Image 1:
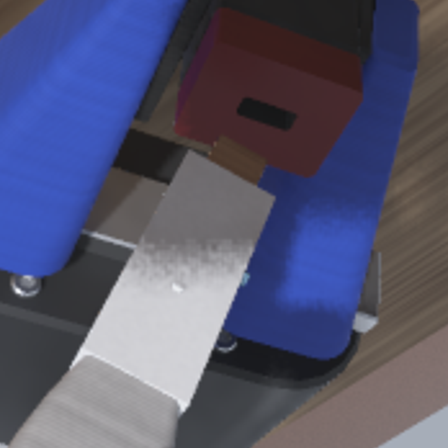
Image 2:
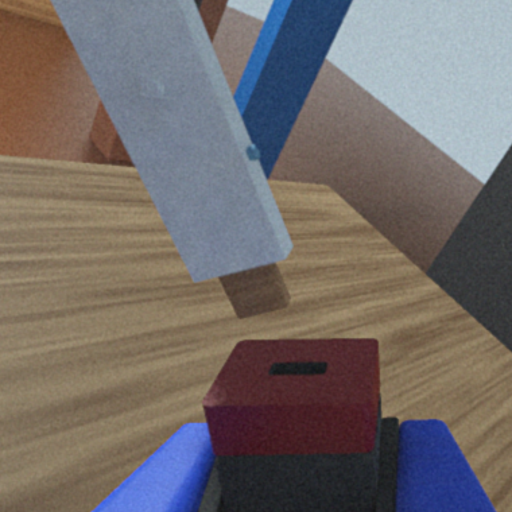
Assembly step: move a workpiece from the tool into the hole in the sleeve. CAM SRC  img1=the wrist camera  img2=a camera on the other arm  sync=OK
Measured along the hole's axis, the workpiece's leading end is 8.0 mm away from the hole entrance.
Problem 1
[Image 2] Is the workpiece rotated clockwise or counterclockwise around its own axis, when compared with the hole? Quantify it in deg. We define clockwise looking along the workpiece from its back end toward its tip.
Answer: clockwise, 1°
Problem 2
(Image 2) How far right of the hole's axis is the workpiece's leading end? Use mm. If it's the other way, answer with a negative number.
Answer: -2.8
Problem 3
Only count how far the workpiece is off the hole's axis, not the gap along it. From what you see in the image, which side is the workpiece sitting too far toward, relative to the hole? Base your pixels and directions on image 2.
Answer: The left
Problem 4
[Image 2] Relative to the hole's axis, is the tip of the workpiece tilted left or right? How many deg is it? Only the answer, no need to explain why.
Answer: right, 15°
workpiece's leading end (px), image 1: (240, 152)
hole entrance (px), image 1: (266, 114)
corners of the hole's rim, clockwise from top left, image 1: (244, 95), (298, 114), (288, 132), (234, 113)
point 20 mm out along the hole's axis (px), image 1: (263, 238)
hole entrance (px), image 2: (298, 368)
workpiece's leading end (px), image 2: (265, 309)
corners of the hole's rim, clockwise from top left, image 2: (272, 362), (328, 361), (325, 374), (266, 375)
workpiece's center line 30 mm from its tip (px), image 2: (135, 25)
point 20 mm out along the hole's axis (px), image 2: (278, 206)
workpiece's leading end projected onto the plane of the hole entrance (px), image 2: (273, 369)
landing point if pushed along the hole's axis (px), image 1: (243, 106)
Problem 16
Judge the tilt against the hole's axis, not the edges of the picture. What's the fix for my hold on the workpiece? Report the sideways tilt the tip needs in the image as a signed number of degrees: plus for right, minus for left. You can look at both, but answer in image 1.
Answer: -14°
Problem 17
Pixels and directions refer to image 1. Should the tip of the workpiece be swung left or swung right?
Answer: It should be swung left.
